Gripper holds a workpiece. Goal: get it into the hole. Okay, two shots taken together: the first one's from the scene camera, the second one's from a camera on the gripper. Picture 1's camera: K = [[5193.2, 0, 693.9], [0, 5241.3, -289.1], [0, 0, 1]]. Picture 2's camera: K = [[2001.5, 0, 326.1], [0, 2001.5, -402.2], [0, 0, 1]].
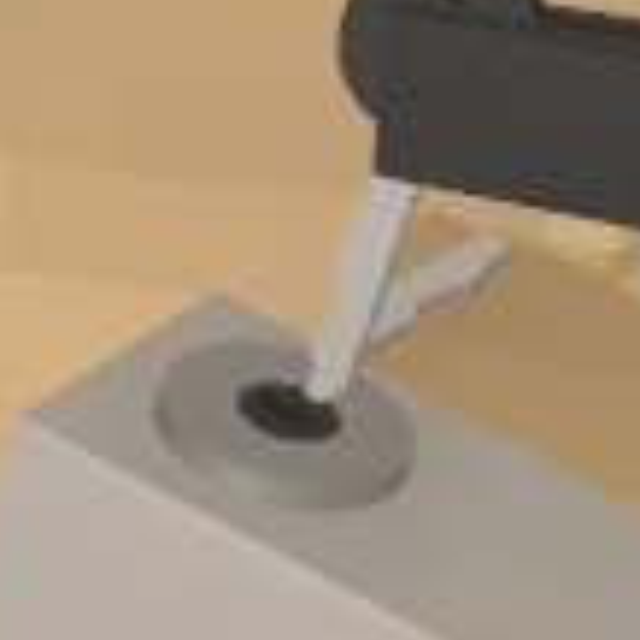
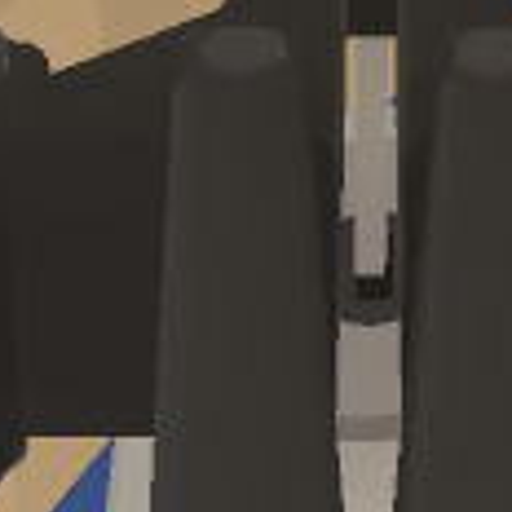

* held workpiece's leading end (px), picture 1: (317, 396)
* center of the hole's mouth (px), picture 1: (288, 412)
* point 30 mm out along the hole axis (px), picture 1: (354, 185)
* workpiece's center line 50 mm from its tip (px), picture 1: (455, 2)
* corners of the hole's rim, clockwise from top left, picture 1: (255, 404), (270, 394), (322, 421), (307, 431)
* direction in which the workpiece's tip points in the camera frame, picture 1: [-0.33, 0.91, 0.26]
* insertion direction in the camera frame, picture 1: [-0.27, 0.89, 0.36]
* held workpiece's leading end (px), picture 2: (369, 266)
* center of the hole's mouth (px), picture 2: (373, 266)
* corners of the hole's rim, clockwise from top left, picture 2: (355, 235), (391, 233), (392, 299), (354, 301)
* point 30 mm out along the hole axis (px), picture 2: (333, 19)
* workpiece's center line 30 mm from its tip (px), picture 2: (371, 13)
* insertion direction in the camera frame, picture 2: [0.12, 0.84, 0.53]
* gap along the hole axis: 3.5 mm
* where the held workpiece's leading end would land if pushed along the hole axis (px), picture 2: (374, 293)
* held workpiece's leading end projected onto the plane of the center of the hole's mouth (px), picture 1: (310, 423)
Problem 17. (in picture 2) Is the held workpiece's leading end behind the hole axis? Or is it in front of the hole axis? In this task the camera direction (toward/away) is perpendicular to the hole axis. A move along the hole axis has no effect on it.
in front
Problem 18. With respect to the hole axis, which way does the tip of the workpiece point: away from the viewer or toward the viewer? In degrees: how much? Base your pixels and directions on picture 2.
away, 1.5°
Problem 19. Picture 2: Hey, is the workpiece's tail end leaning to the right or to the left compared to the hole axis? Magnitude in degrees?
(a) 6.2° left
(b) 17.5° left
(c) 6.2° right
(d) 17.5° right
c
